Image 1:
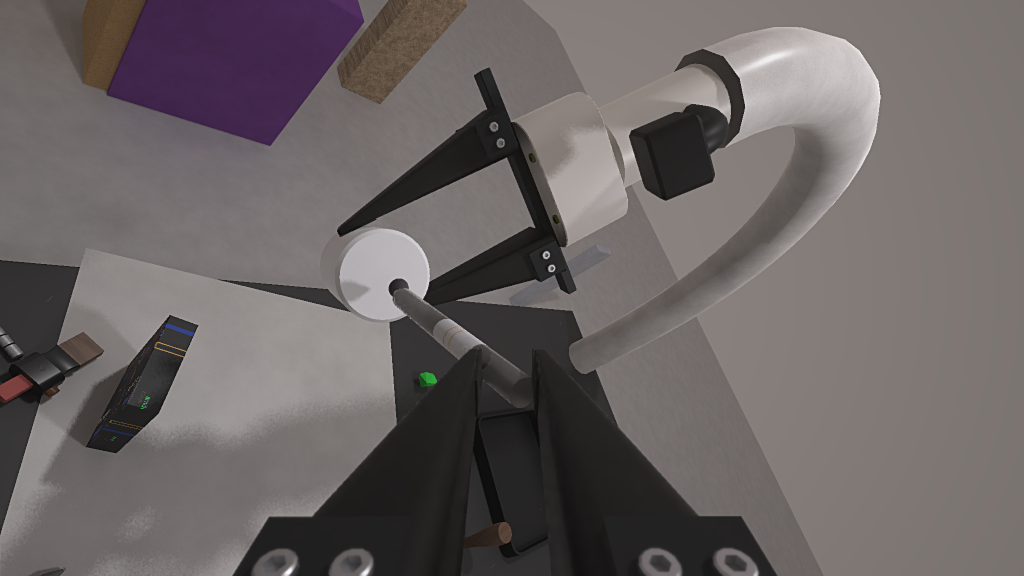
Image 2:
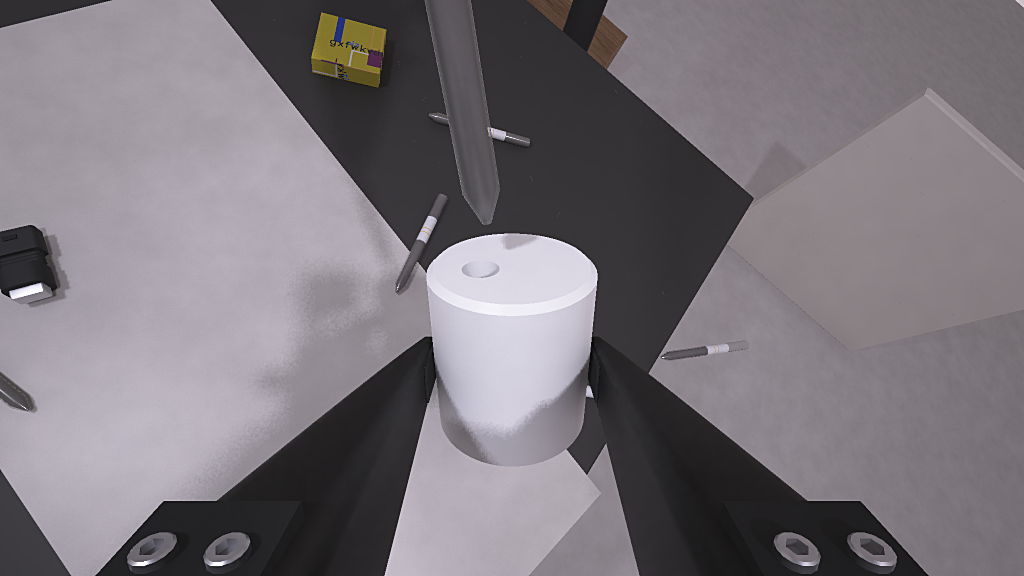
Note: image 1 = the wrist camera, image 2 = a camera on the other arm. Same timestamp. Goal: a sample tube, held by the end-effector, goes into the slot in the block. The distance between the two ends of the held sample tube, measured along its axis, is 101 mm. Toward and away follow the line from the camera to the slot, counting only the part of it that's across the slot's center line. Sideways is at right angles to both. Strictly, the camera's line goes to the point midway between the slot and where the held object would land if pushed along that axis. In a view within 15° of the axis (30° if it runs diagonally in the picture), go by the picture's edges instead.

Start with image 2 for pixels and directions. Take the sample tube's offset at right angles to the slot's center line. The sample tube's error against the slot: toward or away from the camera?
Away

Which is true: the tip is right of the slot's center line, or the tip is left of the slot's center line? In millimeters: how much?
right, 2 mm
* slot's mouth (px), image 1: (398, 288)
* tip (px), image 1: (396, 293)
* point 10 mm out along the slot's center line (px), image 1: (405, 291)
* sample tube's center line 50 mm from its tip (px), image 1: (444, 330)
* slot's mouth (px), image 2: (480, 269)
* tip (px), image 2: (486, 223)
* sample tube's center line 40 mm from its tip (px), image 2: (454, 39)
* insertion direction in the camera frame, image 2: [0.00, 0.87, 0.49]
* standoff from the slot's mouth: 11 mm
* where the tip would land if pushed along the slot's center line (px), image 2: (487, 262)
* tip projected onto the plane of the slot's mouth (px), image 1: (390, 289)

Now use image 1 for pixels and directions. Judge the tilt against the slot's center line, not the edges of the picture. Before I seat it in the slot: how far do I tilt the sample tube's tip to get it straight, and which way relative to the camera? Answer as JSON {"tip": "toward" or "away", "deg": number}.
{"tip": "away", "deg": 7}
